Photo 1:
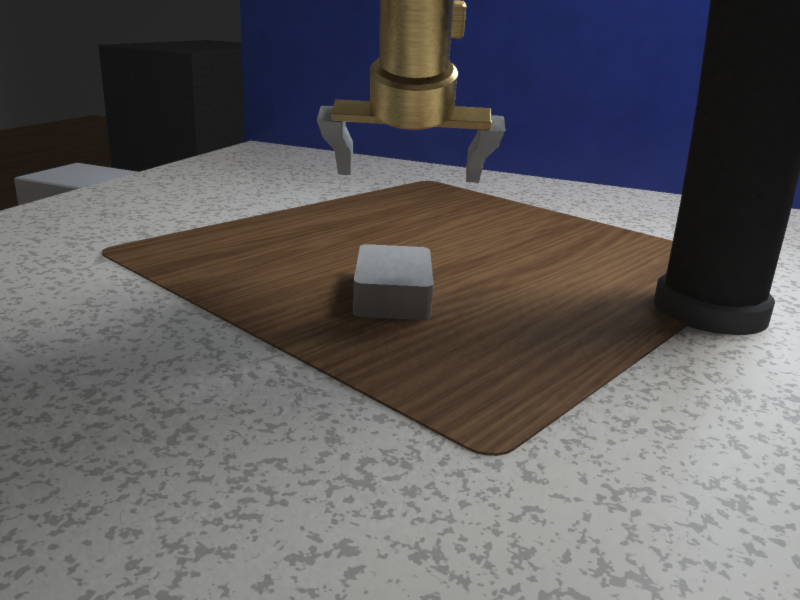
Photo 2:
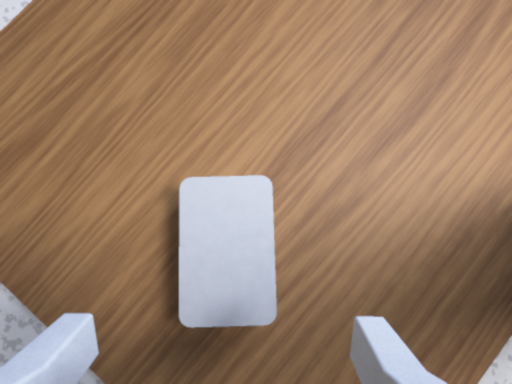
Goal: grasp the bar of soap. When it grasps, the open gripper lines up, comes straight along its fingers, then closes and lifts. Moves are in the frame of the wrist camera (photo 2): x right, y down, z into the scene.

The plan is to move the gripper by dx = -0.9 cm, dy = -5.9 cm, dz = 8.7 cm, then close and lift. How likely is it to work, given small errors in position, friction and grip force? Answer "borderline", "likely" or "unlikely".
borderline
